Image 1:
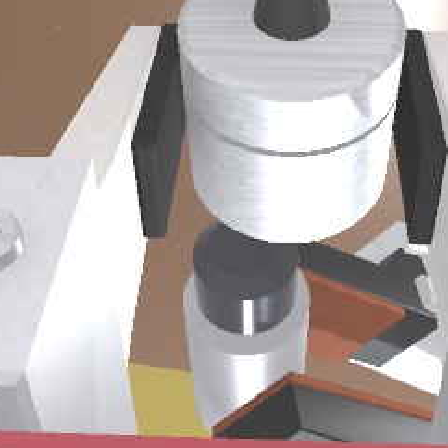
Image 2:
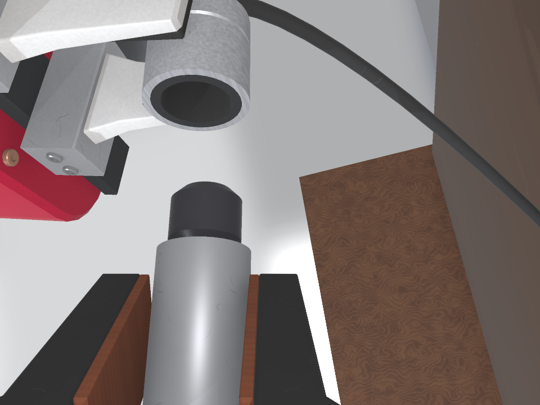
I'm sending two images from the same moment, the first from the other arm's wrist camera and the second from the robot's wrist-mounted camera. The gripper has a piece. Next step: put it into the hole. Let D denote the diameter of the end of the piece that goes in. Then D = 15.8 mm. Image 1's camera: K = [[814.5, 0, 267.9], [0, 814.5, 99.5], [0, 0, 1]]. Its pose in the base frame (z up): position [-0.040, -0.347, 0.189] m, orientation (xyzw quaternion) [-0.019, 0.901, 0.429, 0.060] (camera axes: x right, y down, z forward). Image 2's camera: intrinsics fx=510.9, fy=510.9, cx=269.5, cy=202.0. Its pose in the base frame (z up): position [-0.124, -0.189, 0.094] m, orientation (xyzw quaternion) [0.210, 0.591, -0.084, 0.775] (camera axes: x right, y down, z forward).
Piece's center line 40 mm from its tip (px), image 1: [248, 377]
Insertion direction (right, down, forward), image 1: [0.00, -0.71, -0.70]
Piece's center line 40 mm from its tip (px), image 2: [197, 380]
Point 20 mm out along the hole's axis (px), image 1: [286, 254]
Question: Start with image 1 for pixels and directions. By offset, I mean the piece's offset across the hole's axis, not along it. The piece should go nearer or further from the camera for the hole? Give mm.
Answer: Nearer, 1.7 mm.
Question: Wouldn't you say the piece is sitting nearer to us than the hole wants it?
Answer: No
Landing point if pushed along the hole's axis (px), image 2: [210, 116]
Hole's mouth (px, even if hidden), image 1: [288, 163]
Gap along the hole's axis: 0.0199 m
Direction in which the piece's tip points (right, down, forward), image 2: [0.00, -0.92, 0.39]
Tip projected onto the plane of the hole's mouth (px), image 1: [241, 153]
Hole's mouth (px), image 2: [196, 103]
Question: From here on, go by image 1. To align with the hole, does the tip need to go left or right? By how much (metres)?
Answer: Right, 0.0059 m
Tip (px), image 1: [245, 244]
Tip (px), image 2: [207, 191]
